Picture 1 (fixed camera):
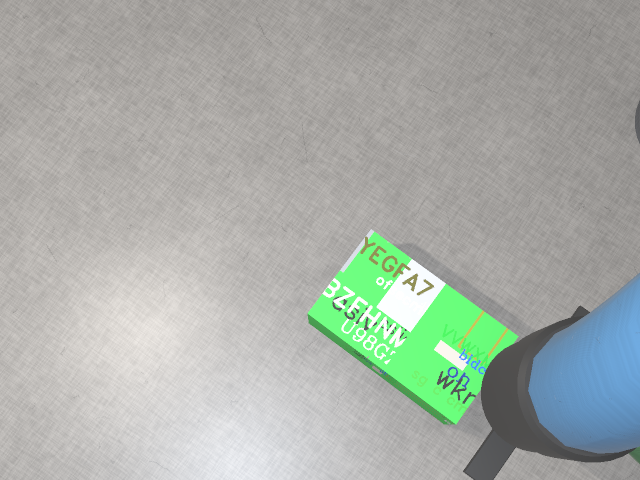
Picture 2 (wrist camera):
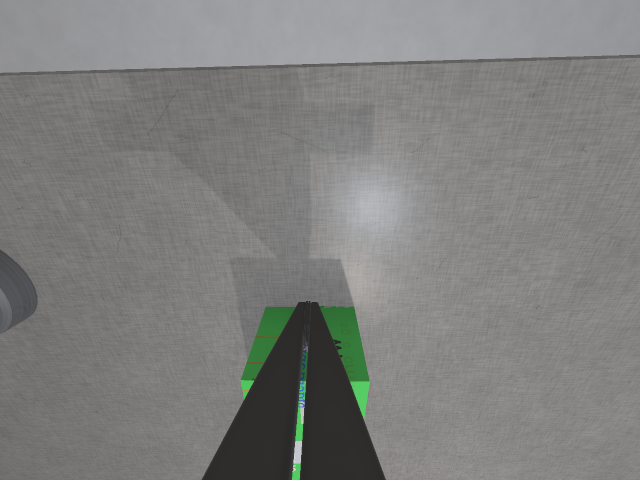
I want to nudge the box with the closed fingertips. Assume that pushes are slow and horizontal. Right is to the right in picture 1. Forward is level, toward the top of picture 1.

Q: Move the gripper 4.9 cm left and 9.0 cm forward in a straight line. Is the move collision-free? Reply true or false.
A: false
